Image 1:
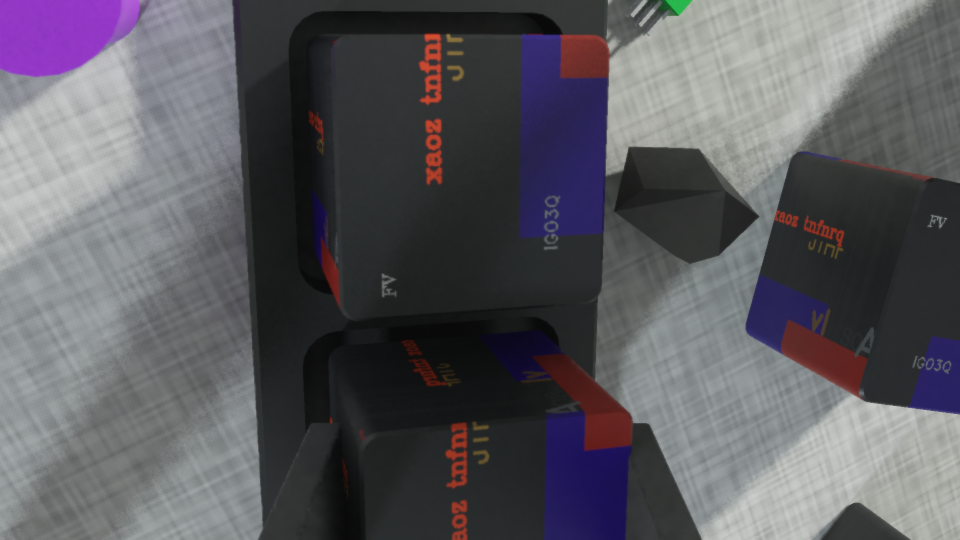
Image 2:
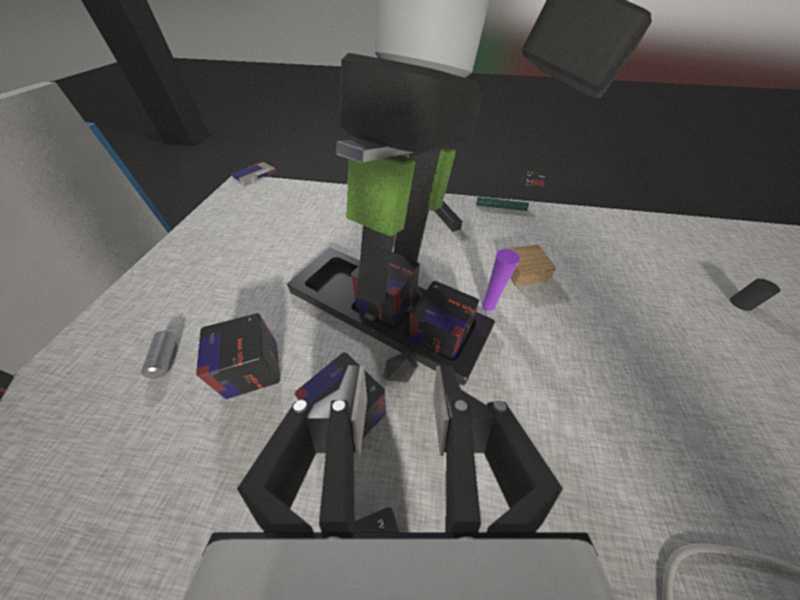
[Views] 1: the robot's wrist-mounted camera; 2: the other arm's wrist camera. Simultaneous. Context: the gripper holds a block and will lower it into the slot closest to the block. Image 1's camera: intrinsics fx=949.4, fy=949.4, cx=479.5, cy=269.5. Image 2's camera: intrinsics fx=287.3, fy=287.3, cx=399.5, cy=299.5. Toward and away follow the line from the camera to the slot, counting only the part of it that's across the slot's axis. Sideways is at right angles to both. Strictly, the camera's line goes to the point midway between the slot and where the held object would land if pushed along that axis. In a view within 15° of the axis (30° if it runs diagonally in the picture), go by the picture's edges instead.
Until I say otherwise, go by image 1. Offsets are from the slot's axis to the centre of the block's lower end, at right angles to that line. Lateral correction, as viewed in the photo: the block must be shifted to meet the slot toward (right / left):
Left

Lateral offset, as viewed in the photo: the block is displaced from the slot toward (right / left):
Right

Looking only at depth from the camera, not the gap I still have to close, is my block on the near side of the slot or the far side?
It's on the near side.

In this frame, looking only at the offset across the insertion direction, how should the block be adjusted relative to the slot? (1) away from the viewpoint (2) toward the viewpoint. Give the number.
1
